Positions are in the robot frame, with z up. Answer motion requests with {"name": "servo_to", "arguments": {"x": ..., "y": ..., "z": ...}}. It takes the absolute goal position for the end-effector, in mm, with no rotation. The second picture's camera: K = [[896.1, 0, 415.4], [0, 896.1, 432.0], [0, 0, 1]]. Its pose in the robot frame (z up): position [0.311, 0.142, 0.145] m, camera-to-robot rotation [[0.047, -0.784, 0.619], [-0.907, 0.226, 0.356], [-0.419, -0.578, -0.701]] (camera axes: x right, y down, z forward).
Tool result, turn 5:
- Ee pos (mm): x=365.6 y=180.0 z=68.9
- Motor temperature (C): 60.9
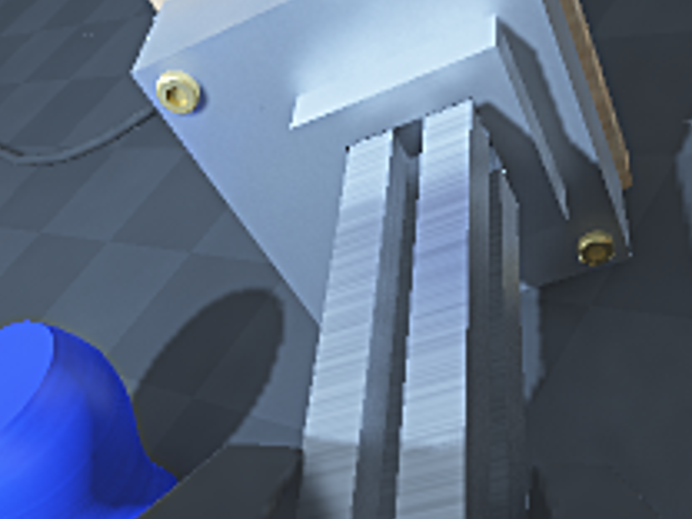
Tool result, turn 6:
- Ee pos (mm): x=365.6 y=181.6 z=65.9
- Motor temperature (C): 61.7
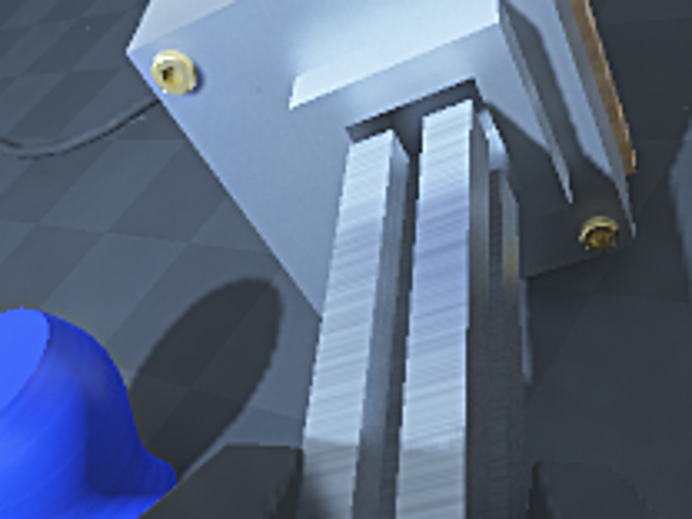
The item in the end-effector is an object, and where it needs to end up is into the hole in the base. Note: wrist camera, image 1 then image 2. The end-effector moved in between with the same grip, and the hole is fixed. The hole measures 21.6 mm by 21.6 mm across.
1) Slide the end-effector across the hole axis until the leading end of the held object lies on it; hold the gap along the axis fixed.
{"name": "servo_to", "arguments": {"x": 365.6, "y": 181.6, "z": 66.1}}
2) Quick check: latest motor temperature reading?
61.7 C
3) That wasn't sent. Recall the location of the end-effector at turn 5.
x=365.6 y=180.0 z=68.9
